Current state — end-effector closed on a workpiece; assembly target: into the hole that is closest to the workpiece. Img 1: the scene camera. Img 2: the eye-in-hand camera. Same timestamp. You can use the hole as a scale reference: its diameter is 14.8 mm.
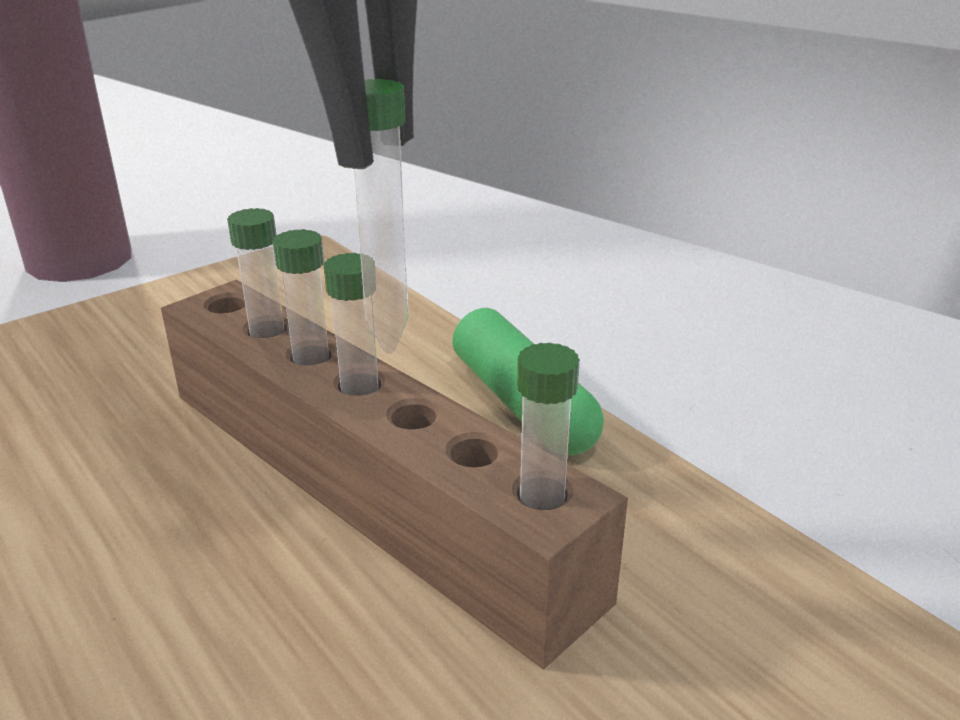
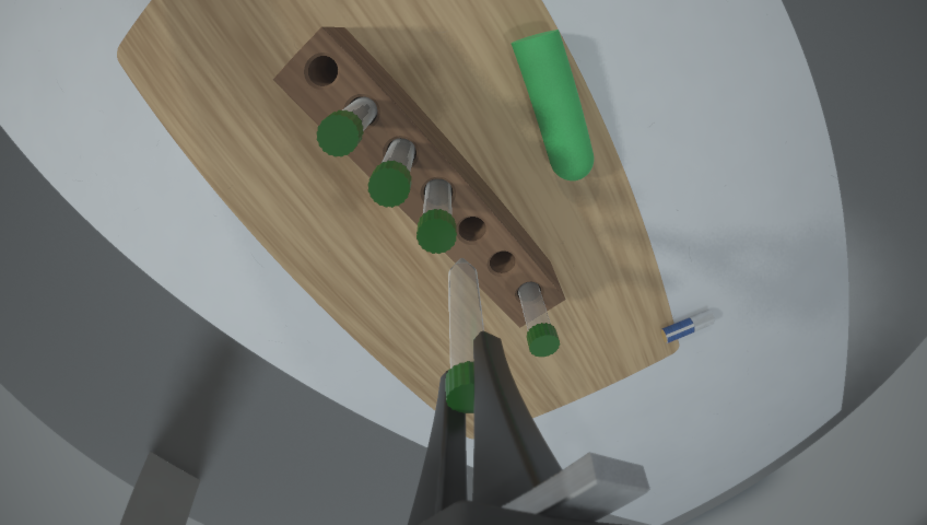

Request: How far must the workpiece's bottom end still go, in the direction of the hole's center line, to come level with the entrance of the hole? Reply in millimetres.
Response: 26 mm

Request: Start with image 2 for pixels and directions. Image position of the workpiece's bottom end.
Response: [461, 260]

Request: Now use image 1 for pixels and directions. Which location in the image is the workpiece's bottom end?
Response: [389, 350]

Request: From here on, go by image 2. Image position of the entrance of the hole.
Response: [472, 230]

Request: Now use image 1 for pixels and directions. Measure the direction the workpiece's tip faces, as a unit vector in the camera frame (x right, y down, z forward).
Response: [0.00, 0.85, 0.52]

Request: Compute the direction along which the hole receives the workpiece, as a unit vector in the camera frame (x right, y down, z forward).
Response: [0.00, 0.85, 0.52]

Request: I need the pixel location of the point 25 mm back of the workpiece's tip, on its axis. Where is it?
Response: [384, 277]

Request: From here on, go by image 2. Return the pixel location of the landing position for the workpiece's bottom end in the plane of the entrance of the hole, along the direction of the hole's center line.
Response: [460, 234]

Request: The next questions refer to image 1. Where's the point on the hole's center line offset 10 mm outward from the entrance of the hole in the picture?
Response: [412, 387]

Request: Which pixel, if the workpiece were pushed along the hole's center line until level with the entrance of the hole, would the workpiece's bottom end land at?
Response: [393, 419]

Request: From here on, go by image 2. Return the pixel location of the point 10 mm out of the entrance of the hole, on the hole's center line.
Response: [473, 239]

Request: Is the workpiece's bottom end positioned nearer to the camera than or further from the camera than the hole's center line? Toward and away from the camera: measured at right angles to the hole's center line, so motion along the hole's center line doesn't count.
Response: further

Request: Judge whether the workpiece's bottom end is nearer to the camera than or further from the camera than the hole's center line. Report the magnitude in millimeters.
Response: 2 mm further

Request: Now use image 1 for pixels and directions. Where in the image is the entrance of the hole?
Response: [413, 413]

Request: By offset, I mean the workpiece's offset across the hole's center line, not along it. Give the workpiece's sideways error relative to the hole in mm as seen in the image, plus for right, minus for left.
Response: -7 mm

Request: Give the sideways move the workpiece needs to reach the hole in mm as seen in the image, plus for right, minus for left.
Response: +7 mm

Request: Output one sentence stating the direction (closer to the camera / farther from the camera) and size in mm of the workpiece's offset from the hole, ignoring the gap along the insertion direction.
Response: The workpiece is 3 mm closer to the camera.

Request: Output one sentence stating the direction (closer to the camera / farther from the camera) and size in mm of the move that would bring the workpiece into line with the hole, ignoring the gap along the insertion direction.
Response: Move it 3 mm farther from the camera.
